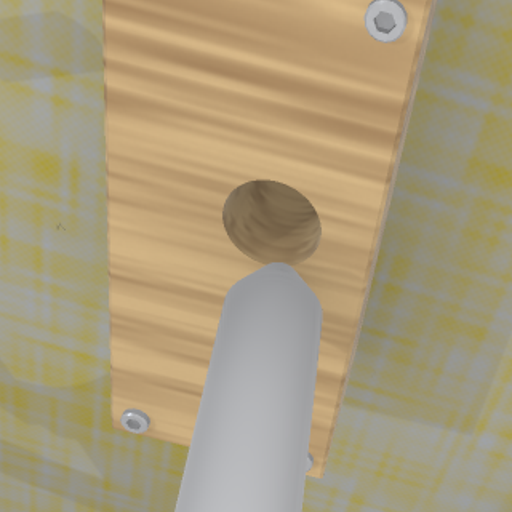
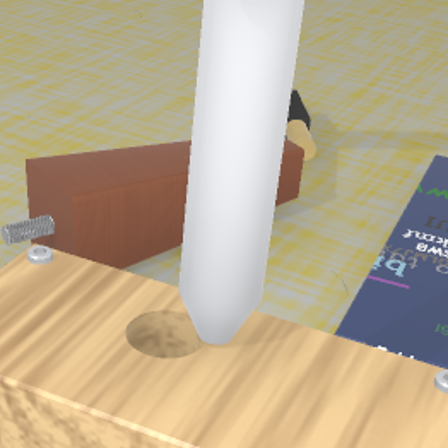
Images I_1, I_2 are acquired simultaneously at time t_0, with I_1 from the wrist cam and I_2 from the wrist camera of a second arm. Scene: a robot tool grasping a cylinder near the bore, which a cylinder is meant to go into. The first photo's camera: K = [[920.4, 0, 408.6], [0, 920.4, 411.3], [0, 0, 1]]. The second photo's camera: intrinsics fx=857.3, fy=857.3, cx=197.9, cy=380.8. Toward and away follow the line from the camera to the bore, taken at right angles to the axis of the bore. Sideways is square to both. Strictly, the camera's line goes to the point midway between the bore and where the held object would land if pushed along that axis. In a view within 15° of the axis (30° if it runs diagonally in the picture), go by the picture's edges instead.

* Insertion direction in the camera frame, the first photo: [0.13, -0.69, 0.71]
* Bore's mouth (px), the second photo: (166, 333)
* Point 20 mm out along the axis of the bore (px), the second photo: (170, 246)
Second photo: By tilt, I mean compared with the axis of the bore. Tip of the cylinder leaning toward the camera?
Yes
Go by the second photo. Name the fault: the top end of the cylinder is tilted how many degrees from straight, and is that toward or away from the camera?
7 degrees away from the camera
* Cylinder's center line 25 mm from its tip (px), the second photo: (228, 218)
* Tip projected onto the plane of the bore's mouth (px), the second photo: (214, 340)
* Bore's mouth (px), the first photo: (271, 224)
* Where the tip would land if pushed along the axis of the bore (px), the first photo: (280, 274)
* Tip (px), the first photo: (279, 277)
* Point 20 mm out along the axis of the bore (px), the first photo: (240, 297)
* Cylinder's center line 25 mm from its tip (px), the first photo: (262, 375)
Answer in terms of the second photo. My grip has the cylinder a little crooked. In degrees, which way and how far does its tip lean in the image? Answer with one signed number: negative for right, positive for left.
2°
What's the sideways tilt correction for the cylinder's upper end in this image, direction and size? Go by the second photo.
Left, 2°
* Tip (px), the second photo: (214, 336)
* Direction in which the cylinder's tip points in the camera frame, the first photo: [0.00, -0.70, 0.72]
